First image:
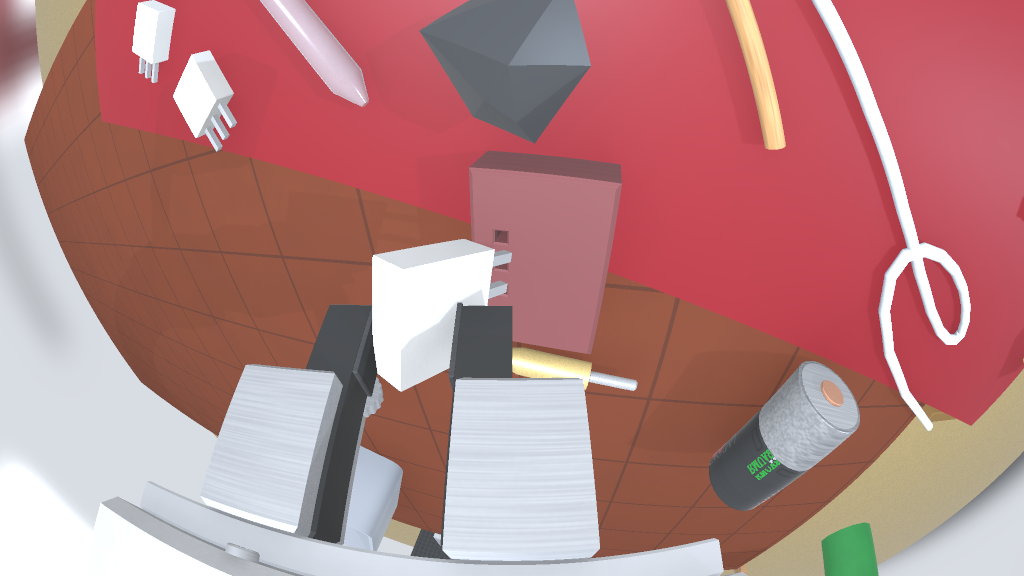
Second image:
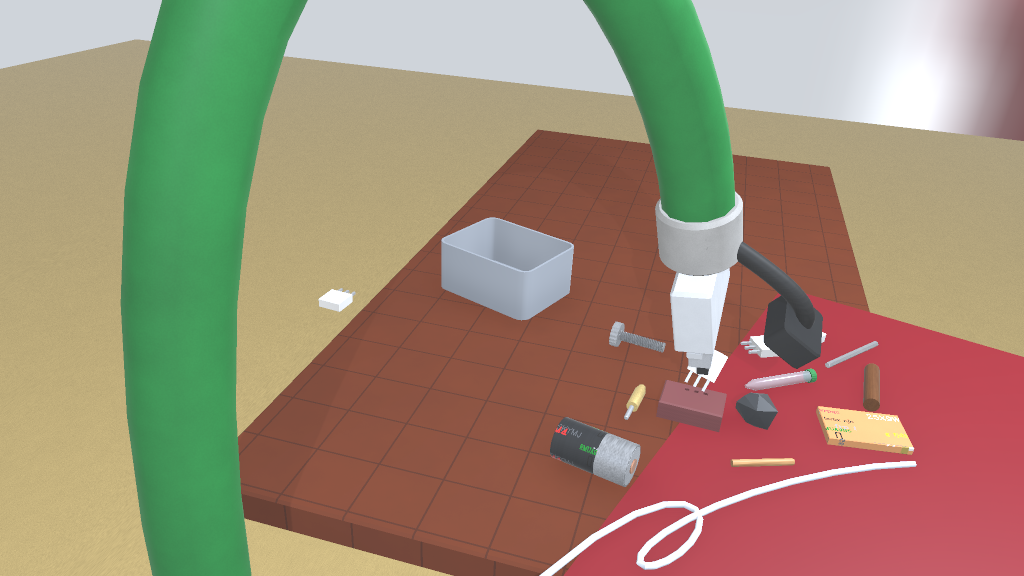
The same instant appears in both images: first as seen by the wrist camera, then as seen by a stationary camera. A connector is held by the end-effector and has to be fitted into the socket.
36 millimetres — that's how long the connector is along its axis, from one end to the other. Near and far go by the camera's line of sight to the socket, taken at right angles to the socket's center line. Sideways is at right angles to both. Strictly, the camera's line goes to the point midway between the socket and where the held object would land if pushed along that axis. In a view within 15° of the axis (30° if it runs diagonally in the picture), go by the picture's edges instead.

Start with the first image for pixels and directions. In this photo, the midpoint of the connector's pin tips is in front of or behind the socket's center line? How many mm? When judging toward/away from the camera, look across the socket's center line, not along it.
behind, 1.5 mm
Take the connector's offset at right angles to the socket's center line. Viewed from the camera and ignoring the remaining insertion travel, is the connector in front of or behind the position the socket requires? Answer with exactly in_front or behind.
behind
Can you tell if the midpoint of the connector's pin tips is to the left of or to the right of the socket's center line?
right
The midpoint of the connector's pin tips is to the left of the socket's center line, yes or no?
no
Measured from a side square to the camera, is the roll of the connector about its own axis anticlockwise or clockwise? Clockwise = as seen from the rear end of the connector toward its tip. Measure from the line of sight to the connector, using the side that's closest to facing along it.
clockwise
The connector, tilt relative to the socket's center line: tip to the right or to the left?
right
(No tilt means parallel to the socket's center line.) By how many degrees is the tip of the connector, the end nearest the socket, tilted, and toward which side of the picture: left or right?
28° to the right
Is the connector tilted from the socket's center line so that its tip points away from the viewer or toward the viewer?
away
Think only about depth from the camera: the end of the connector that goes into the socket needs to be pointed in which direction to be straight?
Toward the camera
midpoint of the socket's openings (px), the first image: [500, 264]
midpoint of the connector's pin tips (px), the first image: [503, 286]
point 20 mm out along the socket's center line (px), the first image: [477, 312]
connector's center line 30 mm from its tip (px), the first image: [408, 318]
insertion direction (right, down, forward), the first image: [0.24, -0.57, 0.79]
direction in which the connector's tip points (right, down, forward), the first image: [0.59, -0.21, 0.78]
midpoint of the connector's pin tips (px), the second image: [694, 386]
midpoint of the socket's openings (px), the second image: [696, 391]
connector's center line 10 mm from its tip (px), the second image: [699, 376]
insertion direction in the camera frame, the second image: [-0.05, 0.88, 0.47]
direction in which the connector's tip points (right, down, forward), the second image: [-0.44, 0.88, 0.15]
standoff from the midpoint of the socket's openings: 5.9 mm
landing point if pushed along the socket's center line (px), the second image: [693, 391]
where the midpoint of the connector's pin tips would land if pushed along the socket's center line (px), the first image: [508, 273]
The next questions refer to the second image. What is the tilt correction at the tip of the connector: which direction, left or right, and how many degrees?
Right, 17°
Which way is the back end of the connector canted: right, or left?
It's canted right.
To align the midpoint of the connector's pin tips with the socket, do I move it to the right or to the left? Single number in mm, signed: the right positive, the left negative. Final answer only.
2.5
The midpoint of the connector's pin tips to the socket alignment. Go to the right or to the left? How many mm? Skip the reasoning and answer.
right, 2.5 mm
